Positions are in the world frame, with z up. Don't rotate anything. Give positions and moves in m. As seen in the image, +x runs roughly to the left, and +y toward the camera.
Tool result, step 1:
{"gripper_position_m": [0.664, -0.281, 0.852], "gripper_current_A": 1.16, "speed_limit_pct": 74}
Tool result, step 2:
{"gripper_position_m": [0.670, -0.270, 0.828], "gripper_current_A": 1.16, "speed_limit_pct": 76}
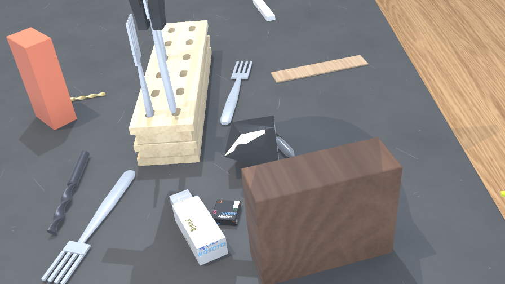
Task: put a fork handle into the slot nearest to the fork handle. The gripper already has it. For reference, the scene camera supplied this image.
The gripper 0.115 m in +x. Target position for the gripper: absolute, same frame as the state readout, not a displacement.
[0.785, -0.270, 0.828]

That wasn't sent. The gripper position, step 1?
[0.664, -0.281, 0.852]

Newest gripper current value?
1.16 A
